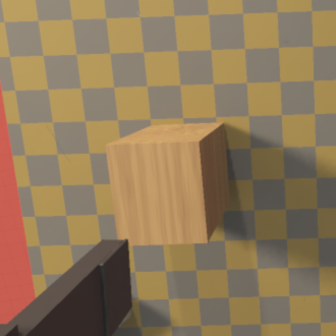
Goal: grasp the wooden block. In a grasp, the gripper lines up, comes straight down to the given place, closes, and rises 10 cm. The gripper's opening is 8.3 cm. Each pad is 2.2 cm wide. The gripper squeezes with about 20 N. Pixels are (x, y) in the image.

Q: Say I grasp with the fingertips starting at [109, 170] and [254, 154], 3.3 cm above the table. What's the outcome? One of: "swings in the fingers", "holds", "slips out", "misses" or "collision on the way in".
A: holds
